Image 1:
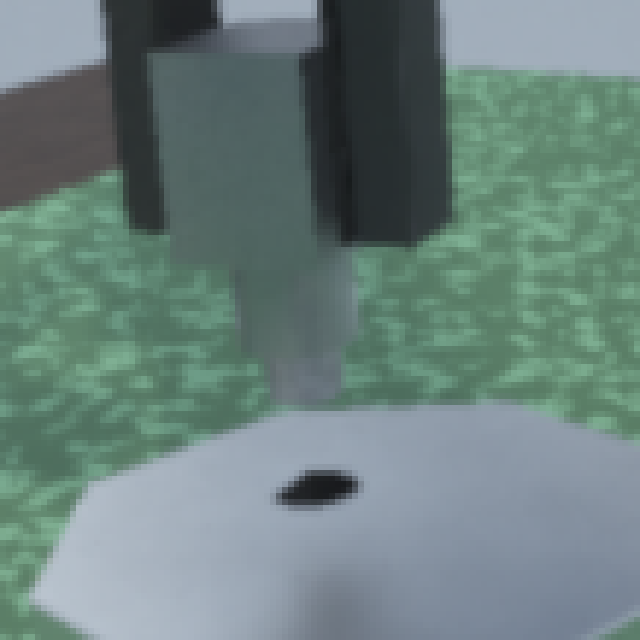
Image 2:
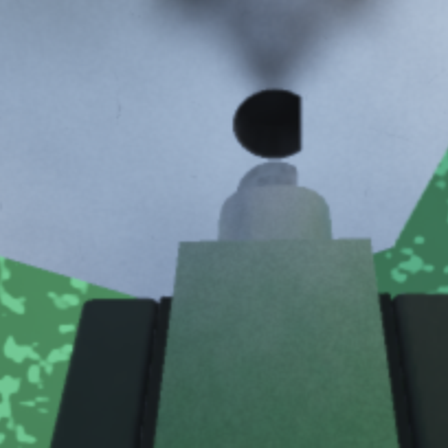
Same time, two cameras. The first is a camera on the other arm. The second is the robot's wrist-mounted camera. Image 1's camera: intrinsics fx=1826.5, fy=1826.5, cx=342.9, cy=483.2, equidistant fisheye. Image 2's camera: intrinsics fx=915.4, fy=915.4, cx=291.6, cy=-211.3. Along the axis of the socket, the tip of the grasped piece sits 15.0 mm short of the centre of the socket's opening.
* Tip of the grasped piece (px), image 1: [305, 392]
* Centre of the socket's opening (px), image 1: [314, 488]
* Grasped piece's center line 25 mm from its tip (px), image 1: [288, 222]
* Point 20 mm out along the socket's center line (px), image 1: [301, 358]
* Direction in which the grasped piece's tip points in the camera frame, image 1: [0.08, 0.91, 0.40]
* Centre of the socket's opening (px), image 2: [274, 124]
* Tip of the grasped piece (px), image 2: [274, 191]
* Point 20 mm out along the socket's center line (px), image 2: [275, 217]
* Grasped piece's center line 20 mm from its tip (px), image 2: [275, 306]
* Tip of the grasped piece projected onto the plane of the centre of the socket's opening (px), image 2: [274, 124]
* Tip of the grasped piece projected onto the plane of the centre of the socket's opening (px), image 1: [314, 488]
